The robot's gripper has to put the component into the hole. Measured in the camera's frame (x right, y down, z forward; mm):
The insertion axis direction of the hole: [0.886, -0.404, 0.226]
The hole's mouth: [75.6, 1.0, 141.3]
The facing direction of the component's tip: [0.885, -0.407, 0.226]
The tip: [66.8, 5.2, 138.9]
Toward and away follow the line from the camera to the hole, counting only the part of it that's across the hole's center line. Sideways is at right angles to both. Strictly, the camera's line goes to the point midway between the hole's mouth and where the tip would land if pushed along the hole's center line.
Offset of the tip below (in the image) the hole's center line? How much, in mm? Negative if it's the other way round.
0.1
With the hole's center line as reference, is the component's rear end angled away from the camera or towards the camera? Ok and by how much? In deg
0°
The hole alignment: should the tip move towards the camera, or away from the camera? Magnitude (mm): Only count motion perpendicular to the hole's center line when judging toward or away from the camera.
Away, 0.1 mm
